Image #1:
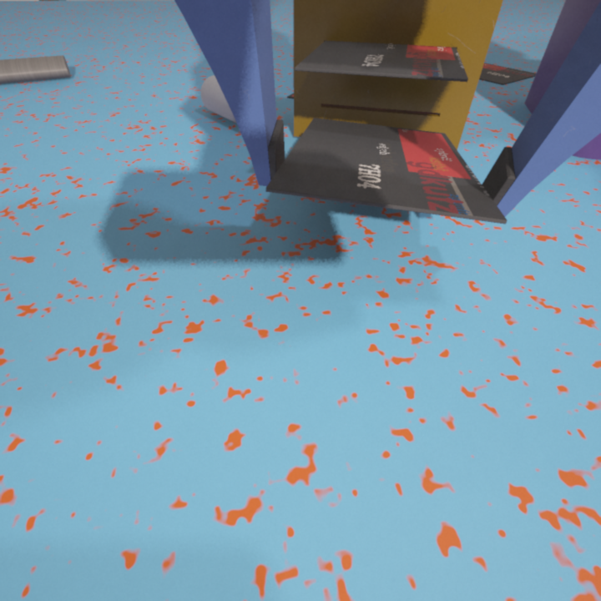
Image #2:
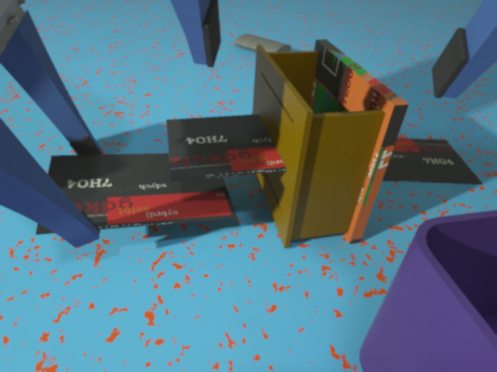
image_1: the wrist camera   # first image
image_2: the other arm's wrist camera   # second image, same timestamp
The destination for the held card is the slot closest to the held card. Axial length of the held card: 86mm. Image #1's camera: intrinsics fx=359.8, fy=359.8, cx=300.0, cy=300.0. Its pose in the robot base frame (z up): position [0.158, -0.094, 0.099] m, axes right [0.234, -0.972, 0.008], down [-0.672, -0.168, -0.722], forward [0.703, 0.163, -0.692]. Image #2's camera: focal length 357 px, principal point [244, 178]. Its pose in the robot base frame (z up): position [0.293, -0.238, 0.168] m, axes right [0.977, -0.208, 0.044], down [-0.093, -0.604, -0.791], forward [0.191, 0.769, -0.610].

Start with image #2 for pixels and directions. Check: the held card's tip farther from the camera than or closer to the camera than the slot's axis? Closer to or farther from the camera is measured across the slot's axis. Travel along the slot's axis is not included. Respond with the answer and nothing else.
closer
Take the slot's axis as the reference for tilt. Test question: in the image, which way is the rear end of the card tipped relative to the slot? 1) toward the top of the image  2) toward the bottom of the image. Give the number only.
1
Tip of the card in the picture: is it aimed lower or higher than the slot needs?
lower
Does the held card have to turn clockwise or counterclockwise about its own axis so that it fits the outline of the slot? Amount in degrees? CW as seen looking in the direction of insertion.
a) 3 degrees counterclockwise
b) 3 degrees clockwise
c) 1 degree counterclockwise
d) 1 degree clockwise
a
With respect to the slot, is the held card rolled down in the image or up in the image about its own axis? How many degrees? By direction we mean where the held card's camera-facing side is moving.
3 degrees down
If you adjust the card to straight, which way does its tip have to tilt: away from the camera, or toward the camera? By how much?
Toward the camera, 8 degrees
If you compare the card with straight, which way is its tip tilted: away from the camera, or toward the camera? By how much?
Away from the camera, 8 degrees
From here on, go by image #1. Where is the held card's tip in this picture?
[378, 126]
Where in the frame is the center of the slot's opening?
[378, 109]
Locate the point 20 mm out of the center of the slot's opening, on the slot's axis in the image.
[375, 124]
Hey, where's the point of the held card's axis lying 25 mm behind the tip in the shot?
[379, 140]
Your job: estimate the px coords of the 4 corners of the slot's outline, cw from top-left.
[322, 103], [438, 112], [437, 116], [322, 107]
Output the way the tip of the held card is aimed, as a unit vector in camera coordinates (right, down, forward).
[0.16, -0.59, 0.79]
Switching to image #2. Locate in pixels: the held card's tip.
[224, 182]
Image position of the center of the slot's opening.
[266, 176]
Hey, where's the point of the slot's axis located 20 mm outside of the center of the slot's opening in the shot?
[231, 180]
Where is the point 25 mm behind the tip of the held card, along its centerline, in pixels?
[177, 184]
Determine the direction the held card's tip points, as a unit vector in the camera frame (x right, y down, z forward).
[0.95, -0.04, 0.32]
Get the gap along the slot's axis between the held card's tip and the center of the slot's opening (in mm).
24
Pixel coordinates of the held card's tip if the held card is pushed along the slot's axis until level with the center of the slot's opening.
[267, 177]
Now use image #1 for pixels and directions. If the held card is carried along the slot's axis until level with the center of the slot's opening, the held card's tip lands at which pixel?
[382, 109]
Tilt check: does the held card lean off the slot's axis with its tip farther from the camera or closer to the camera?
farther
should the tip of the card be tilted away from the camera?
no
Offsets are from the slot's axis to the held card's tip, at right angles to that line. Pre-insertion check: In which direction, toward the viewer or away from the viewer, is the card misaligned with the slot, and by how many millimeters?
Toward the viewer, 1 mm
